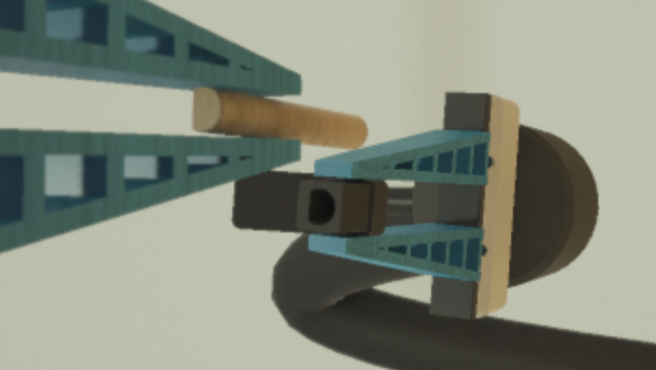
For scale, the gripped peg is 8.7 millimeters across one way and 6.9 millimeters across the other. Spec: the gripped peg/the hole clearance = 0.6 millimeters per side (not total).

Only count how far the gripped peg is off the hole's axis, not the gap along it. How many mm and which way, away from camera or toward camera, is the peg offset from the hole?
14.0 mm toward the camera.
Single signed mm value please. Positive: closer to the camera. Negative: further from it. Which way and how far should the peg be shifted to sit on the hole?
-14.0
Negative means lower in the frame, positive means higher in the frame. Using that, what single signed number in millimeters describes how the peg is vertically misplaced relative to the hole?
+19.7 mm
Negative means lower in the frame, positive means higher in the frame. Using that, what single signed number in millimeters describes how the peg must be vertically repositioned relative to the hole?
-19.7 mm
